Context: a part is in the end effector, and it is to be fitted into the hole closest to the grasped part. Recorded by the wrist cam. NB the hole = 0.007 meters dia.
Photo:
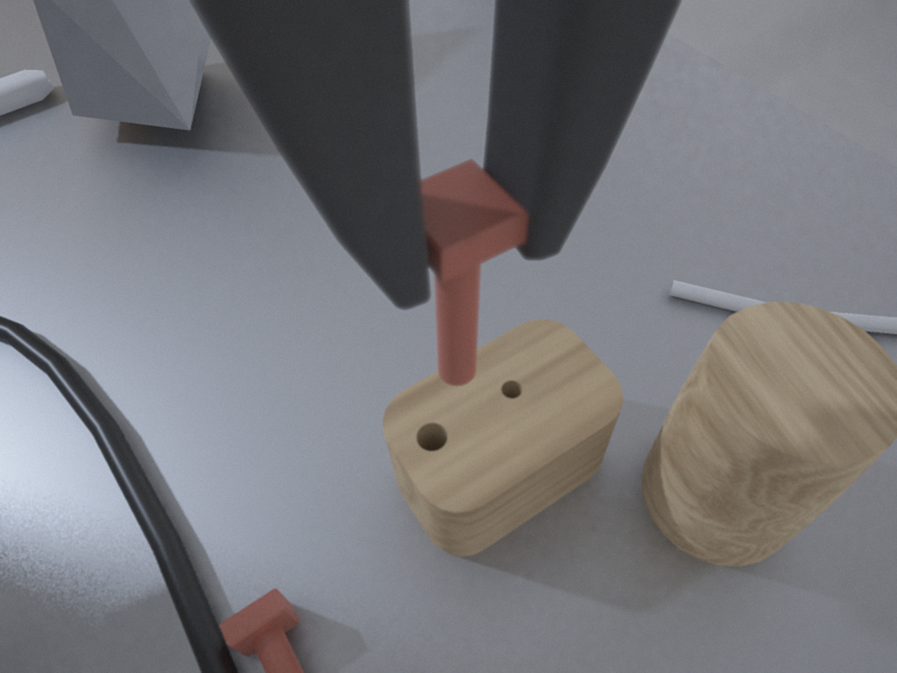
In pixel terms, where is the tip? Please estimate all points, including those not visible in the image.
(457, 369)
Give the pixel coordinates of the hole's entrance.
(432, 436)
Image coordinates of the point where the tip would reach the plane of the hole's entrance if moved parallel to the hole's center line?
(461, 450)
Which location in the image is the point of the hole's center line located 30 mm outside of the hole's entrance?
(421, 363)
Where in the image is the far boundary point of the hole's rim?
(430, 422)
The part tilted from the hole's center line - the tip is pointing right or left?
Left
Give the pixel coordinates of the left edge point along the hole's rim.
(416, 438)
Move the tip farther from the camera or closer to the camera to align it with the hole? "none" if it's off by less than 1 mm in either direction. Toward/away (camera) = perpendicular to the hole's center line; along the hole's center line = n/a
Farther
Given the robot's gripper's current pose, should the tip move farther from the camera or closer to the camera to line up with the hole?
Farther
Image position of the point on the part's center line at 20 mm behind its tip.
(457, 296)
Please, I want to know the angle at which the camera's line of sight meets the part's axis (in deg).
33.7
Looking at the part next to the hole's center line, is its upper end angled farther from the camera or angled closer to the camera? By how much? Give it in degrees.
1.4° farther
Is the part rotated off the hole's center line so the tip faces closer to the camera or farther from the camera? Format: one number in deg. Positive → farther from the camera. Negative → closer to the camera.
-1.4
